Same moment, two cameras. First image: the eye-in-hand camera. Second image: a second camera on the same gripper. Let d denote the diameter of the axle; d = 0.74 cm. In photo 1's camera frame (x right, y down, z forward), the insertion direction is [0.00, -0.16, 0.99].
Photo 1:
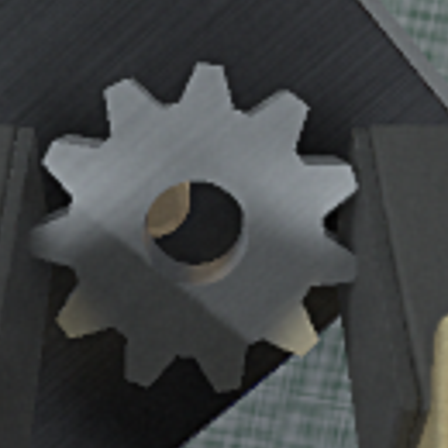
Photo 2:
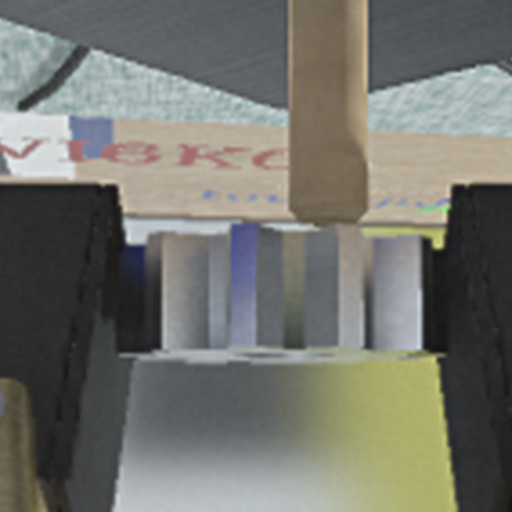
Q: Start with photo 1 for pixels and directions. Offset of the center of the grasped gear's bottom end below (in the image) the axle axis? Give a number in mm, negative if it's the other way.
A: 1.2
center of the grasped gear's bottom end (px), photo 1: (195, 218)
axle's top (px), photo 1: (152, 202)
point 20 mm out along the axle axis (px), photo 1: (142, 233)
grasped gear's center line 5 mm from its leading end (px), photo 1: (195, 225)
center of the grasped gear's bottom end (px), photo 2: (282, 251)
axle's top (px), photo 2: (329, 222)
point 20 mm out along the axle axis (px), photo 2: (330, 439)
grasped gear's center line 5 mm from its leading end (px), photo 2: (282, 306)
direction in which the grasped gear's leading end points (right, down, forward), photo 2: [0.00, -0.99, 0.11]
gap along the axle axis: 3.0 mm
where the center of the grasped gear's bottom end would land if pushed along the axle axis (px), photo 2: (282, 219)
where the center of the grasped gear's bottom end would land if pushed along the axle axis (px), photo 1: (195, 213)
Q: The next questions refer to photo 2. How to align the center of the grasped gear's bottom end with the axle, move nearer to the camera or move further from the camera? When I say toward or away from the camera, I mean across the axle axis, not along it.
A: further
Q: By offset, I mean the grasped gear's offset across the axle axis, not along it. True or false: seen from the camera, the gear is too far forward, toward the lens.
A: True
